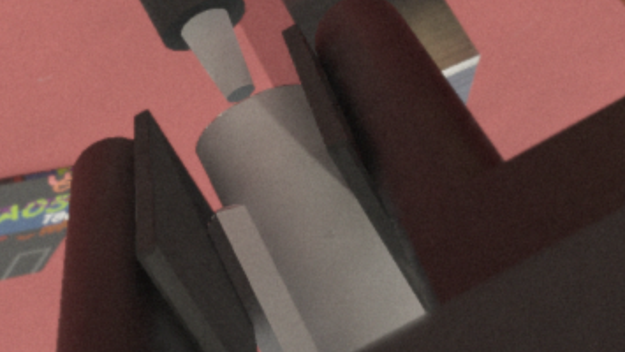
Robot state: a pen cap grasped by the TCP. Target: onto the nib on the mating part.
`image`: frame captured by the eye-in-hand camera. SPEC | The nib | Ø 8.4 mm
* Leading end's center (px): [255, 121]
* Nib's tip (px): [241, 93]
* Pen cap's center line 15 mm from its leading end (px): [342, 287]
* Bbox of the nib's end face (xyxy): [226, 84, 255, 102]
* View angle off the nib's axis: 67°
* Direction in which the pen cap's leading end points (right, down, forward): [-0.39, -0.78, 0.49]
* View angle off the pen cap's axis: 68°
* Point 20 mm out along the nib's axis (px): [357, 316]
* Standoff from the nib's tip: 2.7 mm
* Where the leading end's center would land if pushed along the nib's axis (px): [241, 93]
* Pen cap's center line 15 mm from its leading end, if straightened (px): [342, 287]

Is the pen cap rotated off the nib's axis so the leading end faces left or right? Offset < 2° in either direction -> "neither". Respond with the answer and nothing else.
neither
